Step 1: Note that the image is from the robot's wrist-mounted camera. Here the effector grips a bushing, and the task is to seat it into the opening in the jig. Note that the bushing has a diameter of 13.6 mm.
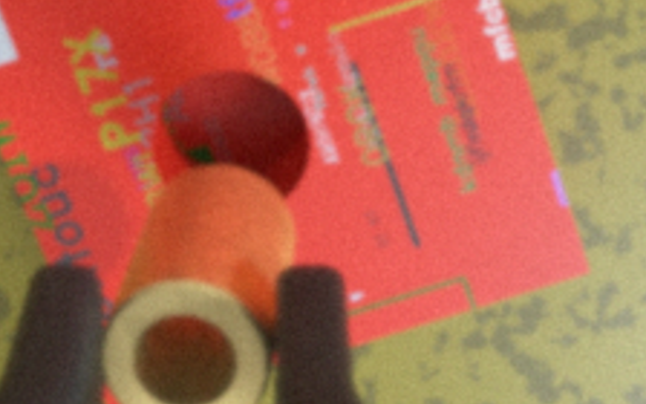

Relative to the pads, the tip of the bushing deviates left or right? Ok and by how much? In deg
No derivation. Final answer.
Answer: Right, 5°
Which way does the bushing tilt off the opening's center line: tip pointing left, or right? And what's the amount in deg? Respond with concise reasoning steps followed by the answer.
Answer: Tip at (220, 234)
20 mm back along its center line: (191, 338)
If it were straight, that would be at (209, 338)
The difference has a component of 17.8 px left
At about 12.48 px/mm, that's 17.8 / 12.48 = 1.4 mm
Its back end leans asin(1.4 / 20) = 4° that way, so its tip points right
Final answer: Right, 4°
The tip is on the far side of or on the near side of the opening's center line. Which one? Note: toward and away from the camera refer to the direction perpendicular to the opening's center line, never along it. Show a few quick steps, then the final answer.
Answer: Tip at (220, 234), opening at (230, 145)
Gap along the axis ≈ 12.1 mm
Pushed straight in, it lands at (226, 183)
Its miss has a component of 37.7 px to the far side
Scale that way ≈ 9.65 px/mm
Offset = 37.7 / 9.65 = 3.9 mm
Final answer: Far side
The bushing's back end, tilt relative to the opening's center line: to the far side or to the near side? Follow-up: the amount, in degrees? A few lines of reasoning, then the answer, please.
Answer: Tip at (220, 234)
20 mm back along its center line: (191, 338)
If it were straight, that would be at (209, 338)
The difference has a component of 2.3 px to the far side
At about 11.29 px/mm, that's 2.3 / 11.29 = 0.2 mm
Its back end leans asin(0.2 / 20) = 1° that way, so its tip points to the near side
Final answer: Far side, 1°
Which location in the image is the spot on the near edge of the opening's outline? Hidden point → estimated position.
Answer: (238, 70)
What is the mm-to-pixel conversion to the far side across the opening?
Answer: 9.7
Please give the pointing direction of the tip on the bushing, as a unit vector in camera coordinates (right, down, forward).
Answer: [0.07, -0.28, 0.96]
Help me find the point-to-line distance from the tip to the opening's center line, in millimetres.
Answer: 3.9 mm
